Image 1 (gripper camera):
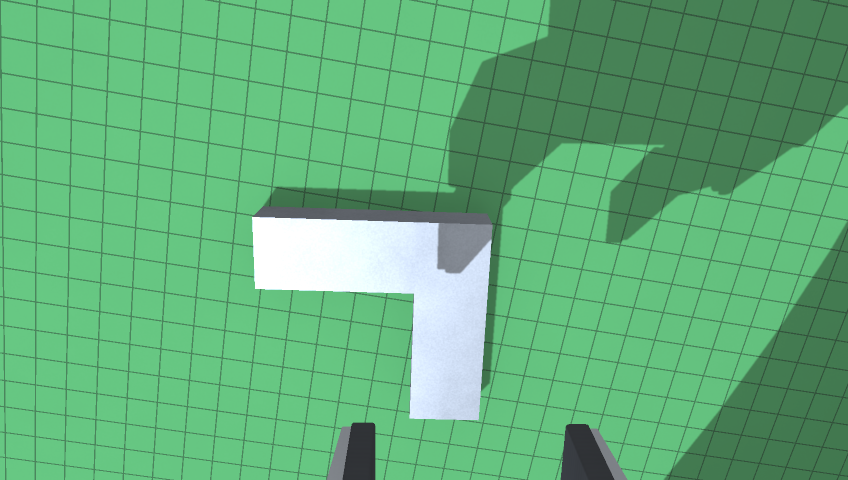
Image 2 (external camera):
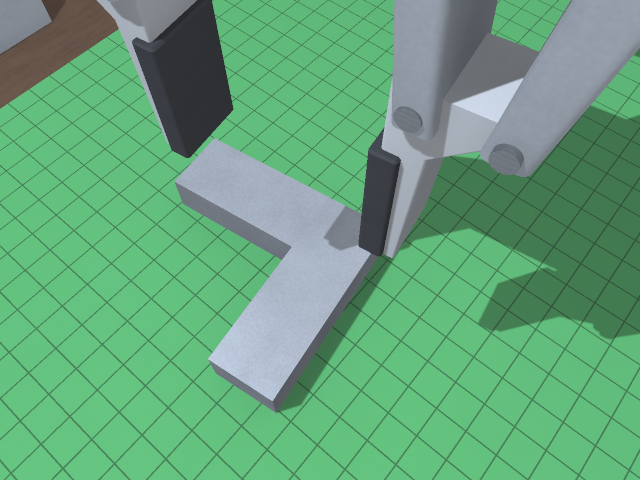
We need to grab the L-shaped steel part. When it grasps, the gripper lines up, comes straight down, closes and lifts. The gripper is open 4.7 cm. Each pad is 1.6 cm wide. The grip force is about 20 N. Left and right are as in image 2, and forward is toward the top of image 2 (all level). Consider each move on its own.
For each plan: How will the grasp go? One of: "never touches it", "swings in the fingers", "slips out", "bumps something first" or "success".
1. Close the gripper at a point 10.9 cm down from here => bumps something first
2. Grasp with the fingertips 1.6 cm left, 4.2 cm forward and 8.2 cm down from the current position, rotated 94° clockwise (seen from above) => success
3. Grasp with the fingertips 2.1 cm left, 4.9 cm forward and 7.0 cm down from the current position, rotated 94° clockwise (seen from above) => never touches it
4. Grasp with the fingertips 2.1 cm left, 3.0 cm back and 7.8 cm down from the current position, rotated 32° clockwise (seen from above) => slips out
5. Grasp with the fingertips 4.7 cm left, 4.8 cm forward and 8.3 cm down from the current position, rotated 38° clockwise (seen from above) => slips out
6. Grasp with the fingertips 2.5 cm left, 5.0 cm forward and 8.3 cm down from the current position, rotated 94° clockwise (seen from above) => success
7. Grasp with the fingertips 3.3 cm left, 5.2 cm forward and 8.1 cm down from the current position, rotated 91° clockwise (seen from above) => success
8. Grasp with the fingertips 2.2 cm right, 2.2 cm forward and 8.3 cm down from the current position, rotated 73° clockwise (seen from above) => bumps something first
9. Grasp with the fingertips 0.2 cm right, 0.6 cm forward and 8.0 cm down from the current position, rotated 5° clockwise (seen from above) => bumps something first
